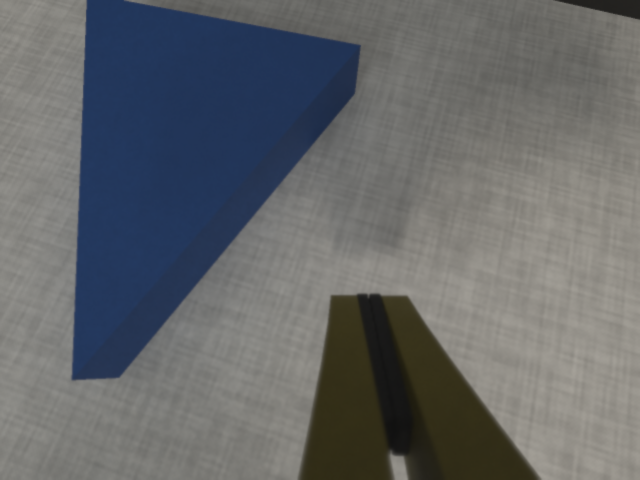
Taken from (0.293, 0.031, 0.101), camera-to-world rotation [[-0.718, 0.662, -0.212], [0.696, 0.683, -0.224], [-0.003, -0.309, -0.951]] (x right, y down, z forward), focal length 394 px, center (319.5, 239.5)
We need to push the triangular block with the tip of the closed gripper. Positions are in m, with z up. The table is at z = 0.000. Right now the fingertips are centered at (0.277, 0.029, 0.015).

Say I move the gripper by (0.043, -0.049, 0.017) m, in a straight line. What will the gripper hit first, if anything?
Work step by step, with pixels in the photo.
Path of the gripper's tip: (367, 307) to (19, 262)
Height above the table: 0.015 m to 0.032 m
Nothing is in the way.
Answer: Nothing
